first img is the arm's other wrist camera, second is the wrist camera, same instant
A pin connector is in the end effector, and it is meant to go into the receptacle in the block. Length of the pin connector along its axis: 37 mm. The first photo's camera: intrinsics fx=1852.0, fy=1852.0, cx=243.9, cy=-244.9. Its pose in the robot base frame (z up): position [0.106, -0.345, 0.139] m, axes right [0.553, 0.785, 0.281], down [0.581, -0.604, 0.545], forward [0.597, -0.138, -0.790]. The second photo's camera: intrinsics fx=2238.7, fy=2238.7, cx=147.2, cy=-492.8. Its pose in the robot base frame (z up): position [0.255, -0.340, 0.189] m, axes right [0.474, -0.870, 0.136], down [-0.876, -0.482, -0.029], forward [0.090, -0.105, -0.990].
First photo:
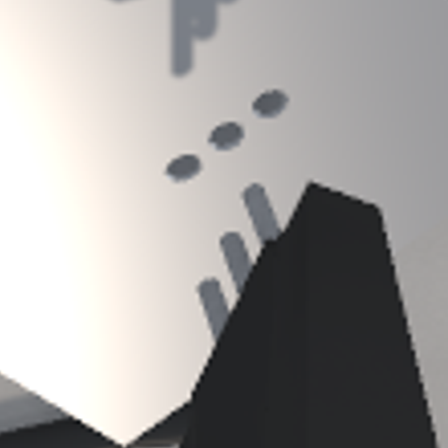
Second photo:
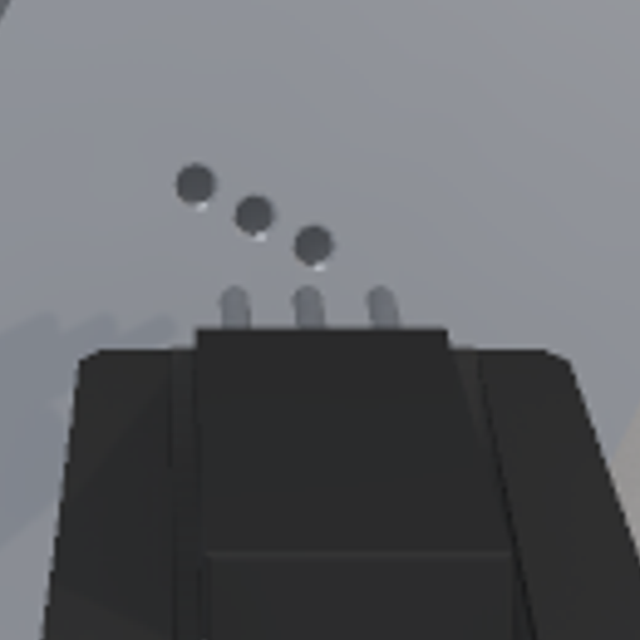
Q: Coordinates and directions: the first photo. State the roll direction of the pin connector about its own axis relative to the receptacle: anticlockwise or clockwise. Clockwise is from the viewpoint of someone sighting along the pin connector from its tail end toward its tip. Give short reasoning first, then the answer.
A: Across its tip, its midline runs from (221, 238) to (240, 242)
Matched to the receptacle, that would run from (224, 235) to (237, 246)
So it's rolled about 29° anticlockwise
Answer: Anticlockwise
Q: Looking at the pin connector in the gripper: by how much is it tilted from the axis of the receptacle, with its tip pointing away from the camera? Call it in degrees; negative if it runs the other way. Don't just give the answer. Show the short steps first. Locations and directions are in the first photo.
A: If it were straight, the pin connector would be seen about 51° from end-on
It's seen about 41° from end-on
Its tail end leans 51 - 41 = 10° nearer to the camera, so its tip points further from the camera
Answer: 10
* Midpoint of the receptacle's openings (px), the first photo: (226, 136)
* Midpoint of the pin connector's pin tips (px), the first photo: (231, 240)
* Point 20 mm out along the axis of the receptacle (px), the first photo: (292, 306)
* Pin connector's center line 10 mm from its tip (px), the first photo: (259, 318)
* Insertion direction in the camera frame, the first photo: [-0.28, -0.54, 0.79]
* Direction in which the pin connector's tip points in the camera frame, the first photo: [-0.24, -0.40, 0.88]
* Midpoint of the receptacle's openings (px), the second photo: (255, 216)
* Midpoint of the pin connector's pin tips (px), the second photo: (307, 299)
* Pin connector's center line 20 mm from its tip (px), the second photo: (331, 443)
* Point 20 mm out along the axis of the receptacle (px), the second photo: (310, 303)
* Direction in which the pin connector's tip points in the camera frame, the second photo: [0.00, -0.08, 1.00]
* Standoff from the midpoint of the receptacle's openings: 11.6 mm
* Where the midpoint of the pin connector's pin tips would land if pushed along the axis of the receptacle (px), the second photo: (275, 249)
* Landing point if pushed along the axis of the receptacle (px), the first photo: (196, 145)
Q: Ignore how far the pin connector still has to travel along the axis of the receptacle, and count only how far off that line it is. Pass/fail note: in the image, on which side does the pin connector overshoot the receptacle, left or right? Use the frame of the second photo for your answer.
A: Right
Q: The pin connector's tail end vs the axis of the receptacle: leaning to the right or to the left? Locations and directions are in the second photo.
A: Left
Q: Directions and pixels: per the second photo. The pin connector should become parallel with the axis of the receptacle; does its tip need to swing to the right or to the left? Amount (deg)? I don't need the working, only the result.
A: Left, 8°
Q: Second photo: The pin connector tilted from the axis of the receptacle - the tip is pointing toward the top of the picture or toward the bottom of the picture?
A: Up
